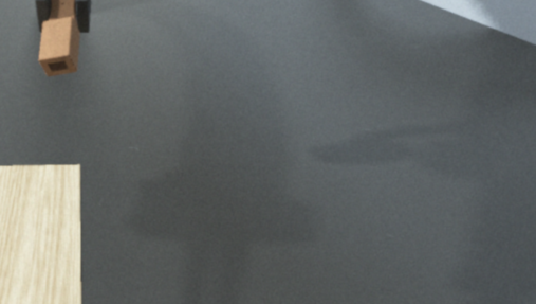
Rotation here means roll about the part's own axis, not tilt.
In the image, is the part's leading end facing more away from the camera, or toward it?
Toward

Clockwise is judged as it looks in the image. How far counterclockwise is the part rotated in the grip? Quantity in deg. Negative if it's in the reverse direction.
15.6

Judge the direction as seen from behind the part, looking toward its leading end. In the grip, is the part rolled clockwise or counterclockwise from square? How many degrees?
15.6° clockwise
